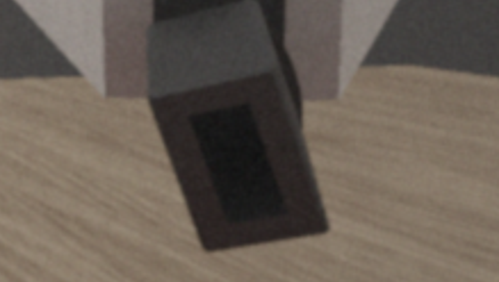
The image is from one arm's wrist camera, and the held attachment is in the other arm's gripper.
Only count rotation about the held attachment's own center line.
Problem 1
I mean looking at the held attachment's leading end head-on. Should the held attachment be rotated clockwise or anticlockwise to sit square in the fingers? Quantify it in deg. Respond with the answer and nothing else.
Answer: clockwise, 16°
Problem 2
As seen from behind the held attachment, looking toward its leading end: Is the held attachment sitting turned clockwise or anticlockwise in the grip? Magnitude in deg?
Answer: clockwise, 16°
